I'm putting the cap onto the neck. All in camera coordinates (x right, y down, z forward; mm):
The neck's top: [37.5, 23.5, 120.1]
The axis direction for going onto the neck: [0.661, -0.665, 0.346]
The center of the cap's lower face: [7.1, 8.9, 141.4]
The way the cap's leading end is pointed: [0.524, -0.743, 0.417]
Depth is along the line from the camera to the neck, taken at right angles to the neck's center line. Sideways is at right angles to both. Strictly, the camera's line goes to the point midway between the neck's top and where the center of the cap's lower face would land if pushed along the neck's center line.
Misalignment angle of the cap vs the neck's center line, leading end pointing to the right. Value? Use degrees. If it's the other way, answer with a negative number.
-9.6
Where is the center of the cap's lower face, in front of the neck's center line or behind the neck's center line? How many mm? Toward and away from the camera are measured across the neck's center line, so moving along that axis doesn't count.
behind, 16.3 mm
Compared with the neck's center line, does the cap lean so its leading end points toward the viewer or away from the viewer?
away
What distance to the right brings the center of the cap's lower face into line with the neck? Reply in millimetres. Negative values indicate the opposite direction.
+36.3
